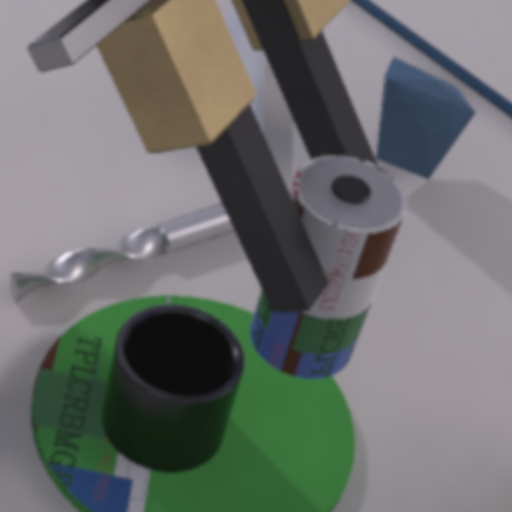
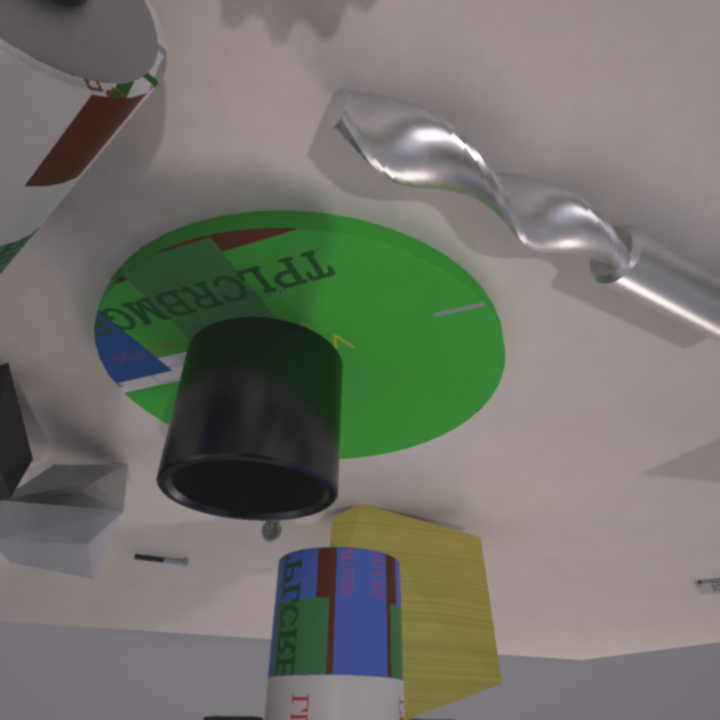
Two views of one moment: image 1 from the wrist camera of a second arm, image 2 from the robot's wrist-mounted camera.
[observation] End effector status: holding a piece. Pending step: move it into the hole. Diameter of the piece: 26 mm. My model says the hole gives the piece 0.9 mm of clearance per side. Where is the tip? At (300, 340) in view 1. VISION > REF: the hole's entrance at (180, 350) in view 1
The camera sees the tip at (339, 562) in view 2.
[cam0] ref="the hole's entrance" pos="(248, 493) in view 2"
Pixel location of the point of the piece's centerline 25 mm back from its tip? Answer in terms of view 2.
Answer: (335, 699)

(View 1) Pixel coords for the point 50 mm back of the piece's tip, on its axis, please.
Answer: (350, 191)

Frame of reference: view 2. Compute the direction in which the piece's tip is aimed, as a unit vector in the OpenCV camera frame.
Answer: [0.01, -0.82, 0.57]

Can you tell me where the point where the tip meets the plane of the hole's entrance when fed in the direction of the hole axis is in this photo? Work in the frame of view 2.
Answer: (340, 534)

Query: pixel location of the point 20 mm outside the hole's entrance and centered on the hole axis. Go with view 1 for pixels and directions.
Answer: (194, 295)

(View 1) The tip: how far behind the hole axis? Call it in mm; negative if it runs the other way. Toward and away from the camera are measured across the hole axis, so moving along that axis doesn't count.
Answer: 9.7

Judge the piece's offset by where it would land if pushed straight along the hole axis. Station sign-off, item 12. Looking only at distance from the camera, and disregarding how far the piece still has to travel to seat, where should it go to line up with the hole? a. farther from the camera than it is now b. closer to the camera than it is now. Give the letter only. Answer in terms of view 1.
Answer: b

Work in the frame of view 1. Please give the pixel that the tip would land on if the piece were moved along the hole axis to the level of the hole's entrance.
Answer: (295, 356)

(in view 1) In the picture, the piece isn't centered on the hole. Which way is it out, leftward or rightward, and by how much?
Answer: Rightward, 27.9 mm

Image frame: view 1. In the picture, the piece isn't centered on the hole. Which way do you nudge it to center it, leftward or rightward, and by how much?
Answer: Leftward, 27.9 mm
